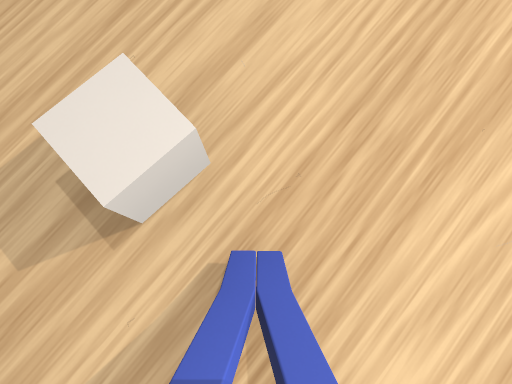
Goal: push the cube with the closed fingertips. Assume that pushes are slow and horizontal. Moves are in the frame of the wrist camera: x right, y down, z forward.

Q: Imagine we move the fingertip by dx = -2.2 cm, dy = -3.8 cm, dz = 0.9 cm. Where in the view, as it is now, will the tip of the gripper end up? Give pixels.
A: [195, 153]

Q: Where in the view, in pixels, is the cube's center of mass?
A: [133, 146]

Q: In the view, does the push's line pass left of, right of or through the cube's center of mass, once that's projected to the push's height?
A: Right of it

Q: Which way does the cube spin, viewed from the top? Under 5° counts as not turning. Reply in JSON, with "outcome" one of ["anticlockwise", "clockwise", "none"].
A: {"outcome": "anticlockwise"}

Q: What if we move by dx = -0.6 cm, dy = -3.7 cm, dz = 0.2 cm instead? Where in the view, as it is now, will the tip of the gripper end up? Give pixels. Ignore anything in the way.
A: [240, 154]
